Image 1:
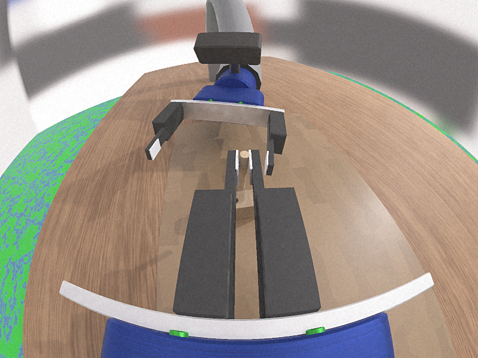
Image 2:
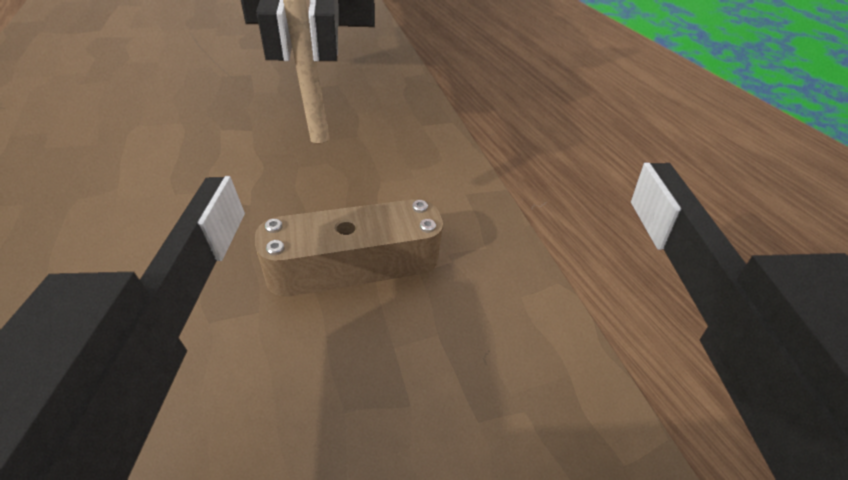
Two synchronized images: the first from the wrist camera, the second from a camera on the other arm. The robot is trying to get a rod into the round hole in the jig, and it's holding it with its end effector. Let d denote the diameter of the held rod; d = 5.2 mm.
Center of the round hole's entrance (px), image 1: (234, 200)
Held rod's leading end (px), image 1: (240, 187)
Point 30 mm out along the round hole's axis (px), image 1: (232, 172)
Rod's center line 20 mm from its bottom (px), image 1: (242, 170)
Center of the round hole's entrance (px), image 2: (345, 227)
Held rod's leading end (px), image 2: (320, 140)
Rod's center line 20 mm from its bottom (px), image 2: (306, 64)
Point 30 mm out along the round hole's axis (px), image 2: (339, 143)
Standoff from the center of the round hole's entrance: 24 mm
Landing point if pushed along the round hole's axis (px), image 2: (327, 205)
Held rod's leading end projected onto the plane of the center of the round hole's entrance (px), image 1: (241, 209)
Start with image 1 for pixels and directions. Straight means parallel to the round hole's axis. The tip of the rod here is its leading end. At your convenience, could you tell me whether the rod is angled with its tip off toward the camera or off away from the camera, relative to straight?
Away
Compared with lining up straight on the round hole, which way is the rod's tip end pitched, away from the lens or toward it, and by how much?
Away from the lens, 14°
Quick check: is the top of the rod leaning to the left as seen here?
No.
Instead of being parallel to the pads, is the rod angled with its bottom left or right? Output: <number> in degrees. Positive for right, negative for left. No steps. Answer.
-5
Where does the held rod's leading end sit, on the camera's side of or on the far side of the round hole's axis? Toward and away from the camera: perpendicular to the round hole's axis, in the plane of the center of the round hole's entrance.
Camera's side
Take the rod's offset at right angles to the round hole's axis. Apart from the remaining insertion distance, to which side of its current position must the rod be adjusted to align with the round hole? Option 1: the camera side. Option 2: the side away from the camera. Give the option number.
2
